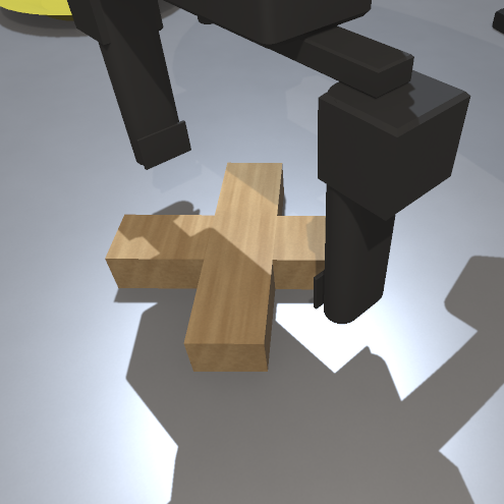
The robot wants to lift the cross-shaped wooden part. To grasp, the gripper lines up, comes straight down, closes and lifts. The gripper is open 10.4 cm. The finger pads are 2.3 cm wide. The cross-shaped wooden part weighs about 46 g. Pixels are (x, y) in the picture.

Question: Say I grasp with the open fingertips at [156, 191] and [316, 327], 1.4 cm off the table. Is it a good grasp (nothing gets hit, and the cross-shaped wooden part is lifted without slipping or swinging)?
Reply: Yes.
